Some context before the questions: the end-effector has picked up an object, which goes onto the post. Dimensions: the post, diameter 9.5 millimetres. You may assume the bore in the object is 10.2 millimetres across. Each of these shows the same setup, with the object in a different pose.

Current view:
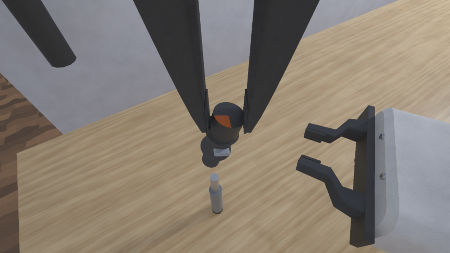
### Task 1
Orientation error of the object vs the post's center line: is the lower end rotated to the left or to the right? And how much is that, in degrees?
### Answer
Left, 15 deg
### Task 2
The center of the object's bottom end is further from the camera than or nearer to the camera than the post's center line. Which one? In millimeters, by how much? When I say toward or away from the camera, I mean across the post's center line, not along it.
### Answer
Nearer, 17 mm
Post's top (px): x=214, y=177
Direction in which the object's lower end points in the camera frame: [-0.26, 0.61, 0.75]

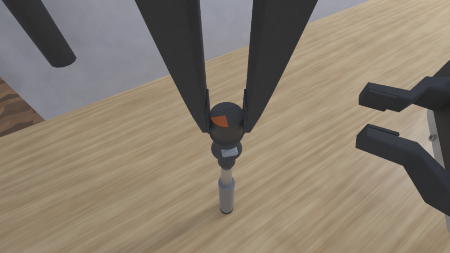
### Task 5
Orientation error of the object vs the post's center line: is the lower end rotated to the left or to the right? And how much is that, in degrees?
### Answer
0 deg
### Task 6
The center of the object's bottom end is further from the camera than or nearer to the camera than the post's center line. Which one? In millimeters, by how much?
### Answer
0 mm
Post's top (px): x=226, y=165
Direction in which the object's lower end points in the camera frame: [0.00, 0.63, 0.78]

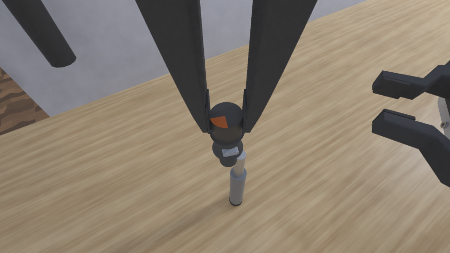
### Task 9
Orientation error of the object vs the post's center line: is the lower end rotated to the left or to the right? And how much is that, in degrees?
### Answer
Right, 2 deg
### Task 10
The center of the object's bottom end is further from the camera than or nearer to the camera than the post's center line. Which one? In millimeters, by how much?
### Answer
Nearer, 8 mm
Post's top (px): x=240, y=154
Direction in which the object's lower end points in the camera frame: [0.03, 0.61, 0.79]

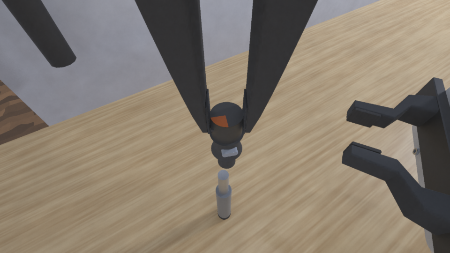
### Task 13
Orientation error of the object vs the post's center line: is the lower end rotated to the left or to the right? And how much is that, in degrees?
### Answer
0 deg
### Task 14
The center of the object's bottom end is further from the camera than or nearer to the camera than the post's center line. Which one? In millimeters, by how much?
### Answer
Further, 2 mm
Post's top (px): x=223, y=174
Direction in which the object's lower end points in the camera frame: [0.00, 0.63, 0.78]

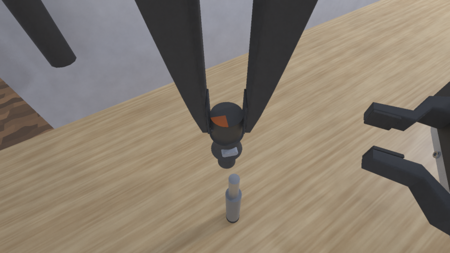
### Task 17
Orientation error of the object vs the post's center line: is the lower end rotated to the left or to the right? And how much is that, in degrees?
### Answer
Left, 1 deg
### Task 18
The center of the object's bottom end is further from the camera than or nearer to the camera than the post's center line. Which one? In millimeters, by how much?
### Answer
Further, 7 mm
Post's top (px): x=234, y=178
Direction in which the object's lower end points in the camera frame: [0.00, 0.63, 0.78]

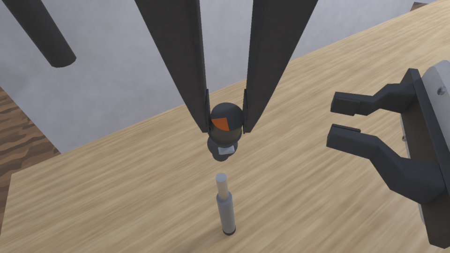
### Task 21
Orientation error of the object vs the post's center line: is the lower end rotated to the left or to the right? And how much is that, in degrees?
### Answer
Left, 7 deg
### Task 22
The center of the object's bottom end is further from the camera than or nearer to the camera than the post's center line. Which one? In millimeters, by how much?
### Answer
Further, 3 mm
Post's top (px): x=221, y=177
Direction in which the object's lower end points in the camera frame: [-0.09, 0.51, 0.85]
